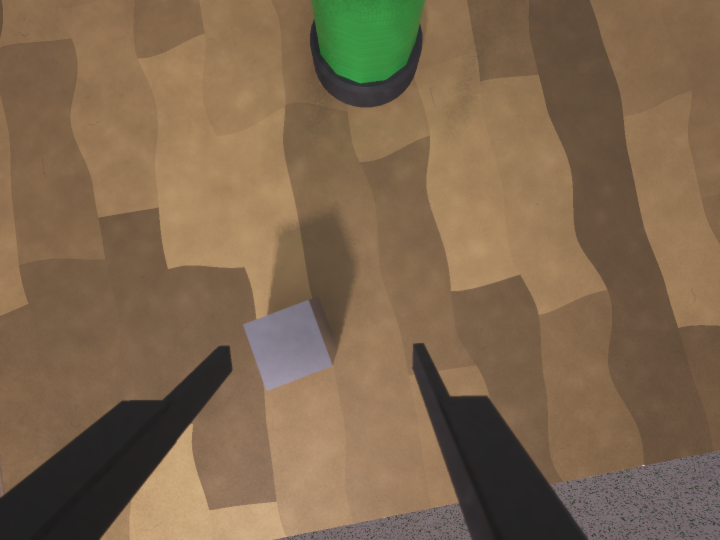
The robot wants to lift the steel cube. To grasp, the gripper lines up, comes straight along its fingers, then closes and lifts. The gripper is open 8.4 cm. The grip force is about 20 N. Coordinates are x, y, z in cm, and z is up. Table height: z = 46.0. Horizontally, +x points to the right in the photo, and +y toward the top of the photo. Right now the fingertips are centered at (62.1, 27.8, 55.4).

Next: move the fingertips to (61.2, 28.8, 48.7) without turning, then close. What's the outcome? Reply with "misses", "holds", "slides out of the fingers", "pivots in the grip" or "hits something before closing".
hits something before closing
